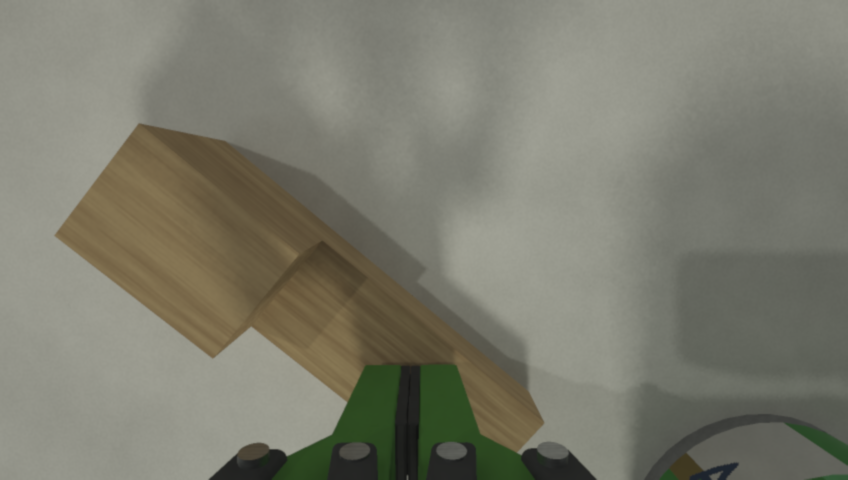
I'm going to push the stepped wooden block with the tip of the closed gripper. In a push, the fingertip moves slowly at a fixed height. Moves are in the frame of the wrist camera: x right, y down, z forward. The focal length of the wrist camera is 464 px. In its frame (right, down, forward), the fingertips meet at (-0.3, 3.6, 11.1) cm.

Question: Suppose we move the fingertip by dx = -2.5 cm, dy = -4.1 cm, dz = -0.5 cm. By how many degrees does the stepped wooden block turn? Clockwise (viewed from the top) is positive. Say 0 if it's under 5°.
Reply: -6

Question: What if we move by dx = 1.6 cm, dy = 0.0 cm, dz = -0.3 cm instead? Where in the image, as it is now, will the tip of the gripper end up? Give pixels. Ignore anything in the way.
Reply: (478, 397)
